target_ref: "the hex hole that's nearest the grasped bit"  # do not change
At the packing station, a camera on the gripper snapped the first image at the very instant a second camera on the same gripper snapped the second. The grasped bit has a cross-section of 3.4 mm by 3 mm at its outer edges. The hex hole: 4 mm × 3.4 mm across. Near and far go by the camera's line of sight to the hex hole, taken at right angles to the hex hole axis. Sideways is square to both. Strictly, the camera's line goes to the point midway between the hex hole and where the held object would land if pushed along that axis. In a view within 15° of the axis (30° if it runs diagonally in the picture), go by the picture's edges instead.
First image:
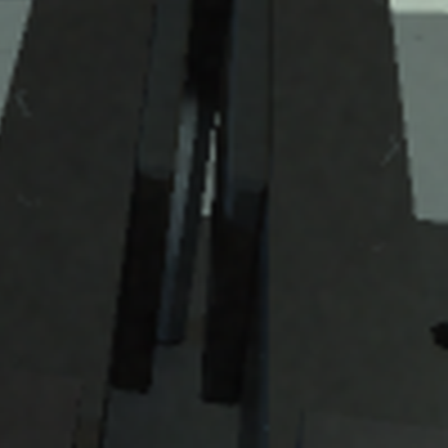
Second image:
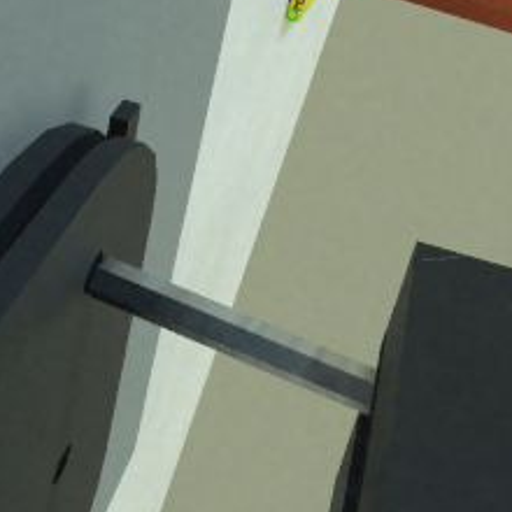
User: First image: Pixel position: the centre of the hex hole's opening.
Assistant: [165, 331]

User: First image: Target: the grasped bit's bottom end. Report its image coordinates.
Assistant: [167, 328]

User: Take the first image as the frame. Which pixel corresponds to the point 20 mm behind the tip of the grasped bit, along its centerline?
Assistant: [190, 157]

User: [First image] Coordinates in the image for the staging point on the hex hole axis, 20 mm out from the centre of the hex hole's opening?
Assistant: [189, 128]

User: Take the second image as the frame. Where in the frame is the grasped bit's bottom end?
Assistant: [98, 275]

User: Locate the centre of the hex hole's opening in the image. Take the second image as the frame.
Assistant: [93, 272]

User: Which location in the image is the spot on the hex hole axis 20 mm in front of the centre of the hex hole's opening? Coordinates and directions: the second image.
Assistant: [326, 335]

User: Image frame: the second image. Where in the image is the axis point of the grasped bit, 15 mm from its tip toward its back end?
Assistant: [261, 345]

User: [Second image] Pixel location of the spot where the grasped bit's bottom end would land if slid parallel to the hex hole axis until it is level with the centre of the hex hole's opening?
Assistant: [92, 274]

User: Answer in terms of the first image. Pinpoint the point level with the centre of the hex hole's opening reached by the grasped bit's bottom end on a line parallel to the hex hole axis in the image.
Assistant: [167, 332]

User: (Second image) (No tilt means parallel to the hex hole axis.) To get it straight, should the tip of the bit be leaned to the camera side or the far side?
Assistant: Lean it 9° to the camera side.

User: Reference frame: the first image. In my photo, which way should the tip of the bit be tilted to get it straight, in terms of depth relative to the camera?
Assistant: Toward the camera

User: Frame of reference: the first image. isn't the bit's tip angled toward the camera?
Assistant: no
